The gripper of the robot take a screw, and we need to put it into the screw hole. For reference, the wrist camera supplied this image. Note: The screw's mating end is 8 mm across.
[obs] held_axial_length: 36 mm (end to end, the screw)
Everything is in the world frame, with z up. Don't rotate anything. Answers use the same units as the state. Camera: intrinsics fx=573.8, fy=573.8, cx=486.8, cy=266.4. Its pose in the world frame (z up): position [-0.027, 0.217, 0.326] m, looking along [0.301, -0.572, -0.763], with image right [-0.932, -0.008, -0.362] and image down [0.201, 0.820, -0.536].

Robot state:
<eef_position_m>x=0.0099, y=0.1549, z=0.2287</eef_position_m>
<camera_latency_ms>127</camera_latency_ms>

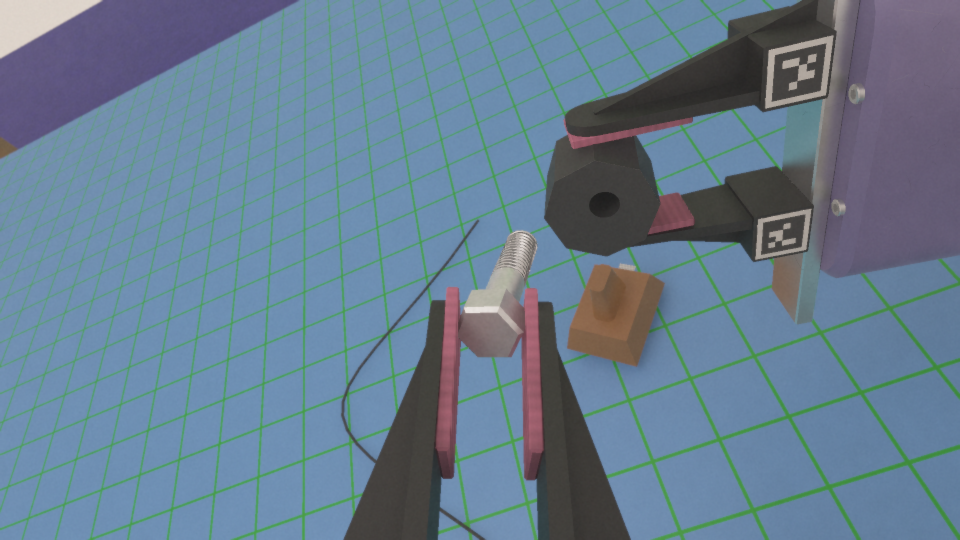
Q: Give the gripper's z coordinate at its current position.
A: 0.2287 m
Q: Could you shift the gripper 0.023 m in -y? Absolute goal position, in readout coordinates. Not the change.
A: x=0.0099, y=0.1319, z=0.2287
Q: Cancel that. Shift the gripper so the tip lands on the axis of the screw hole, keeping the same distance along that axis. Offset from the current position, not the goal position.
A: x=-0.0193, y=0.0026, z=-0.0082
